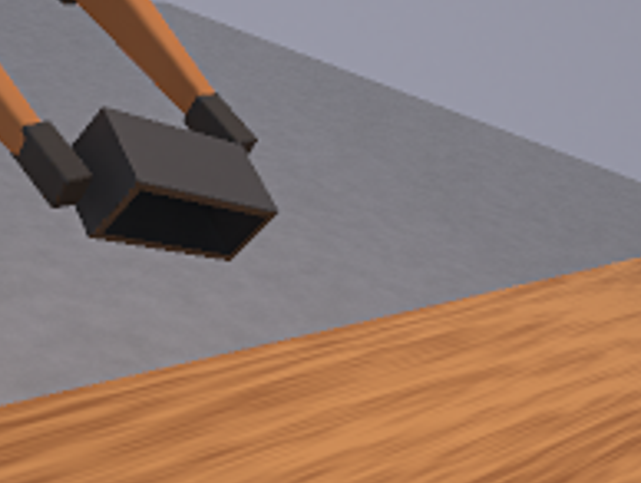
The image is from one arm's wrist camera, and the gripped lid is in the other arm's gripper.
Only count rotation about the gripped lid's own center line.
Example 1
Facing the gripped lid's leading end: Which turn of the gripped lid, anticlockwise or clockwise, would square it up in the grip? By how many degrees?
Anticlockwise, 12°

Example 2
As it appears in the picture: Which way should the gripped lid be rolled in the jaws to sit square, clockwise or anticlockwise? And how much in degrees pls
Anticlockwise, 12°

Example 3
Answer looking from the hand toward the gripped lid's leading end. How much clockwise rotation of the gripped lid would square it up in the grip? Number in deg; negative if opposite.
12

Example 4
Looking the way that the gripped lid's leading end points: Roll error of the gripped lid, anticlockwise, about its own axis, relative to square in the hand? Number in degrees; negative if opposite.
12
